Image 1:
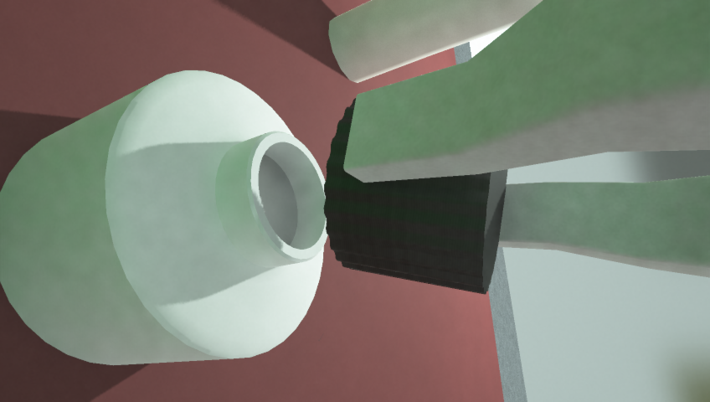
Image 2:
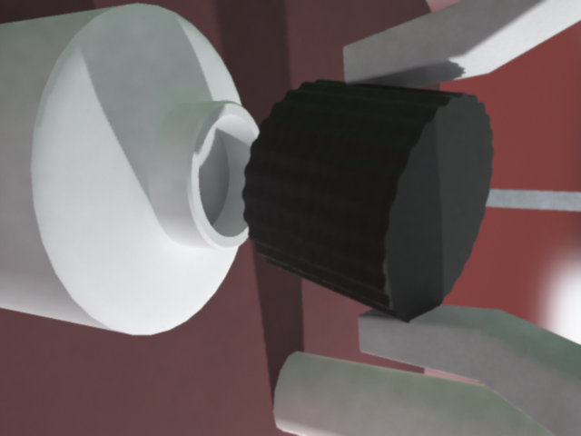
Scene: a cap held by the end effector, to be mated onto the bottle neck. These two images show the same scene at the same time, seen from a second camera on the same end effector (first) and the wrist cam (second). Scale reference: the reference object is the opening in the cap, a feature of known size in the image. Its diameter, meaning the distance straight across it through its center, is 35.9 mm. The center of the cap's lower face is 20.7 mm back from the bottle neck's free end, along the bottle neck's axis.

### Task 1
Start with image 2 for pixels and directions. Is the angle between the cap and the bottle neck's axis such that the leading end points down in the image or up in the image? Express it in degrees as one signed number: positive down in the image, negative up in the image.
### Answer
-10

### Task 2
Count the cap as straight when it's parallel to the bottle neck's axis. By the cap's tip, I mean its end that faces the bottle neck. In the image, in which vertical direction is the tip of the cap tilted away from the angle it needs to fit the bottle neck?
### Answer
Up

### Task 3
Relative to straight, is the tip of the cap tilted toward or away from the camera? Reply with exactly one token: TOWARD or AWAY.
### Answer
AWAY

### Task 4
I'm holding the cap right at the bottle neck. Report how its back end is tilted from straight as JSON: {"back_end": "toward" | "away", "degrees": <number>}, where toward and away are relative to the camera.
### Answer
{"back_end": "toward", "degrees": 16}

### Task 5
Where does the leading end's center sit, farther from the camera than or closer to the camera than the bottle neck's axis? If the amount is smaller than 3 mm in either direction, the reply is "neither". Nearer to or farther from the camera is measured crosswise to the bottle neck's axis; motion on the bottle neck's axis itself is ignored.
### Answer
neither

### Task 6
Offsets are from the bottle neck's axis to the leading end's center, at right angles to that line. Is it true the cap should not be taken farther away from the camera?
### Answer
No

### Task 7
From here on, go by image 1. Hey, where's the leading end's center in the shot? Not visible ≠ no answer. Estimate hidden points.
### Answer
[364, 182]

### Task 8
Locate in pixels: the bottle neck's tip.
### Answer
[295, 195]

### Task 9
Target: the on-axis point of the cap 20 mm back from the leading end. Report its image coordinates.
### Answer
[447, 191]

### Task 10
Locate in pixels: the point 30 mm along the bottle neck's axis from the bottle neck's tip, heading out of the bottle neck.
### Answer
[399, 167]

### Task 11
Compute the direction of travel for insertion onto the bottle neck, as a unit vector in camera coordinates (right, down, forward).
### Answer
[-0.87, 0.21, 0.45]

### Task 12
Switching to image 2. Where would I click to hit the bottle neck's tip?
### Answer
[234, 176]

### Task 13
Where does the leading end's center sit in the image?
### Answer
[312, 178]

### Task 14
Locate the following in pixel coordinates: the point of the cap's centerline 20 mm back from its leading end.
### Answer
[392, 199]

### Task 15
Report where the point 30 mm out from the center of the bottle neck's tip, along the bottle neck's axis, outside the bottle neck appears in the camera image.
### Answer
[355, 180]

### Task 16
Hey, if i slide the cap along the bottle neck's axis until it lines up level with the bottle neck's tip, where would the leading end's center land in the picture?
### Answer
[230, 175]

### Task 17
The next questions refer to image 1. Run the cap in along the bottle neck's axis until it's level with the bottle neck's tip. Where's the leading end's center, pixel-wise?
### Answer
[295, 200]
